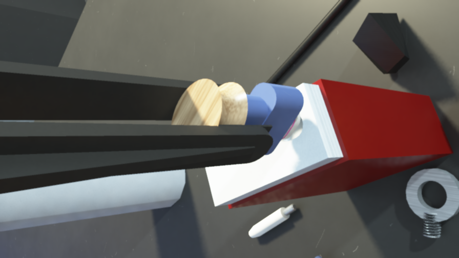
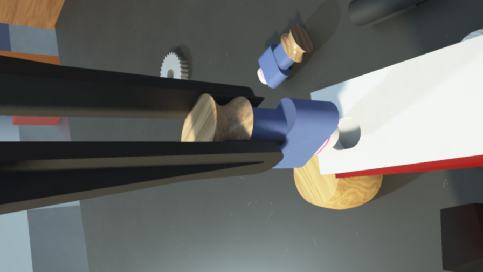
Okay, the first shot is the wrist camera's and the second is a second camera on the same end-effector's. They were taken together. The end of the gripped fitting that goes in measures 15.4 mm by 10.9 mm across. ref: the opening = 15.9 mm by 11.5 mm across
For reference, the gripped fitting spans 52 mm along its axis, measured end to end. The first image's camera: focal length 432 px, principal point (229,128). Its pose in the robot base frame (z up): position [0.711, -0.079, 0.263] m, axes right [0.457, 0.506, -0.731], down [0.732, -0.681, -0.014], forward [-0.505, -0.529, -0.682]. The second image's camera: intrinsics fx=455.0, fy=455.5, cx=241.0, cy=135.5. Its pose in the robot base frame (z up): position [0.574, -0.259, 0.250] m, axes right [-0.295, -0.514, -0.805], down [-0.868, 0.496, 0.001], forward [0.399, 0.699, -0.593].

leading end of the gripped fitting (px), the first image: (286,122)
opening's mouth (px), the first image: (287,126)
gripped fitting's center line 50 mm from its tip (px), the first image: (199,119)
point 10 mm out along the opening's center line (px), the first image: (272,126)
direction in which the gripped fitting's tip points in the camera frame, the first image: [0.66, 0.01, 0.75]
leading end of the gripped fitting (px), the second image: (326,136)
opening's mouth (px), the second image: (343,133)
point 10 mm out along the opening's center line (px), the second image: (324,133)
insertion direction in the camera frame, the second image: [0.81, 0.00, 0.59]
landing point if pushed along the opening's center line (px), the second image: (335,136)
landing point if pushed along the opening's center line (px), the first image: (294,122)

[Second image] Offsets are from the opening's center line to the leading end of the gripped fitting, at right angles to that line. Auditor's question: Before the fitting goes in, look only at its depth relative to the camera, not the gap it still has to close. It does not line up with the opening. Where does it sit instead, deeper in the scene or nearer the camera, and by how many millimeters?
Deeper in the scene, 4 mm

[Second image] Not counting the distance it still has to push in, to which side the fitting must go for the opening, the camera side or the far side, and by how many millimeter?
To the camera side, 4 mm.

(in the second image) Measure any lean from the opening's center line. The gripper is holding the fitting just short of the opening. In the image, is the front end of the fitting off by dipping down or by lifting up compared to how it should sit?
down

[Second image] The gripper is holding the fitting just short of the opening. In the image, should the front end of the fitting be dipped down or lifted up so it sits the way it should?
up

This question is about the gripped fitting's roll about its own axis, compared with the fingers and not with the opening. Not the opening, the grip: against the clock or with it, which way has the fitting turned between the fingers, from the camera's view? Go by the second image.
against

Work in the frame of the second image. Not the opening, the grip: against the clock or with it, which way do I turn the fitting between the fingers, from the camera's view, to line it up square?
with

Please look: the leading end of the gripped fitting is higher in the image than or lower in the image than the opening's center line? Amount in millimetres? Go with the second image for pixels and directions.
lower, 1 mm

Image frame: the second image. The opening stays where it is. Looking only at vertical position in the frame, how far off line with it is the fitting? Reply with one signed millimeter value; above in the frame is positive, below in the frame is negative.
-1 mm

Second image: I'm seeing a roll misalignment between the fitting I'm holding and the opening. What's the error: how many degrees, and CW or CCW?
29° CCW

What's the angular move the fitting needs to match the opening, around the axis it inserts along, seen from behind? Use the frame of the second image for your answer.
29 degrees clockwise
